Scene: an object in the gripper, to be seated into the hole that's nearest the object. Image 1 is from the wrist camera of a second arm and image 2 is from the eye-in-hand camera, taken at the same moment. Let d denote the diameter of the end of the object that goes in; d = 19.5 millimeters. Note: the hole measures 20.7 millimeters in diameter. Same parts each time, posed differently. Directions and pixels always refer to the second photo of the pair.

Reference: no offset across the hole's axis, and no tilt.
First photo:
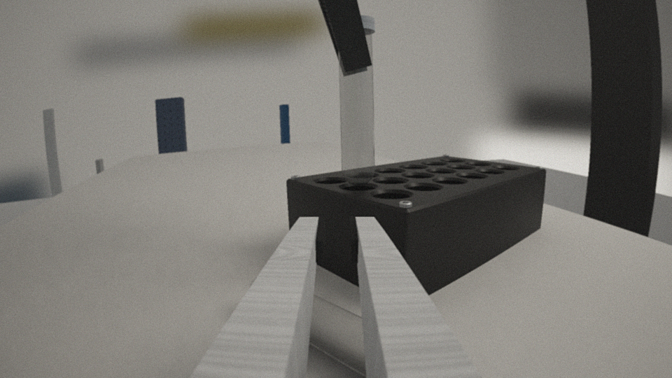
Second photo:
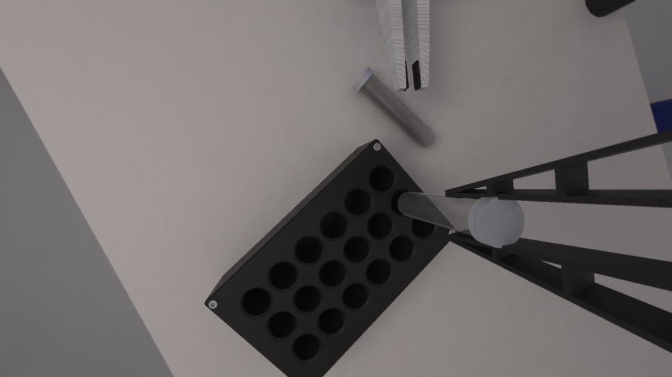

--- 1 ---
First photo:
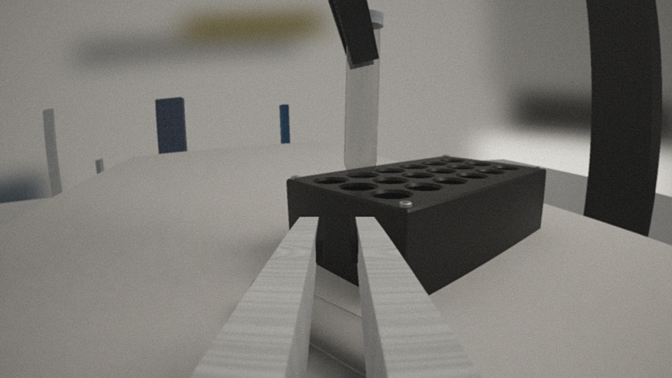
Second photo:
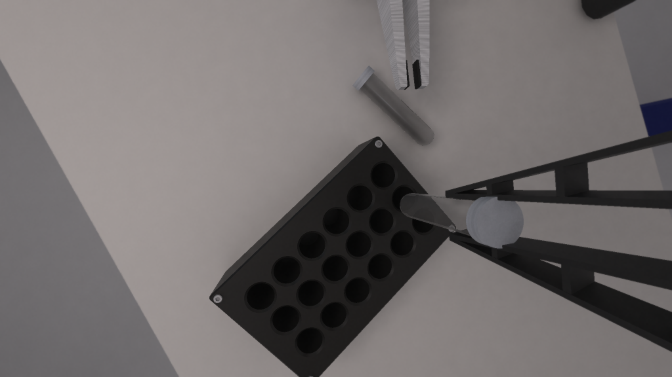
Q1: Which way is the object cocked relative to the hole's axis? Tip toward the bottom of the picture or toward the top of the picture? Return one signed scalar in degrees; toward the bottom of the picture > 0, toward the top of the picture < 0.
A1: 0
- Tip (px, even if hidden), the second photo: (407, 204)
